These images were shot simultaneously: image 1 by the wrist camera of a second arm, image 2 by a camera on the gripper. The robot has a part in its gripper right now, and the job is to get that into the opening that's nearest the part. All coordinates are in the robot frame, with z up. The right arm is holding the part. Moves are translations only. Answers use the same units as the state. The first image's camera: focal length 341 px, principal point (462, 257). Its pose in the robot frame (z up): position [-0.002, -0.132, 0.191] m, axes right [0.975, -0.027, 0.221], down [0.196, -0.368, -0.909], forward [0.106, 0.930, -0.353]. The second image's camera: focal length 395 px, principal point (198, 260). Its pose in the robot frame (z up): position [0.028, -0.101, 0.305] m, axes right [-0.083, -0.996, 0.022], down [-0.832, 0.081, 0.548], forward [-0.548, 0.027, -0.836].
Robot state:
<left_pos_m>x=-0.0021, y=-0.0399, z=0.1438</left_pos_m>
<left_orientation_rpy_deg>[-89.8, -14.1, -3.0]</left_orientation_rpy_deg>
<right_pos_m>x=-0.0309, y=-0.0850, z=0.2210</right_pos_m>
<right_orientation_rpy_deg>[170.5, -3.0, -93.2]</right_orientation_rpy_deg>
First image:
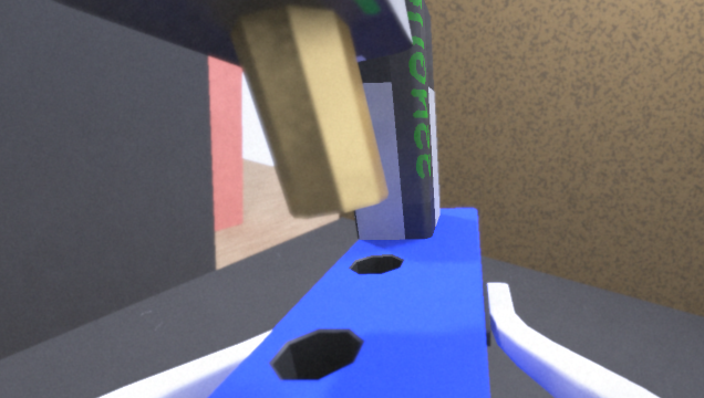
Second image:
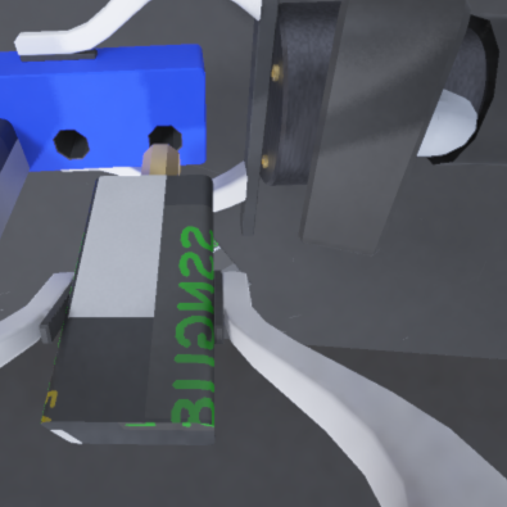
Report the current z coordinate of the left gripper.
0.1438 m
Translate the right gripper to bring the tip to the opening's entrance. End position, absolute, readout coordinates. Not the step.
x=-0.0324, y=-0.0847, z=0.1973
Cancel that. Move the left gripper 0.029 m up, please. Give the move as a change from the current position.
x=0.0000, y=0.0000, z=0.0290
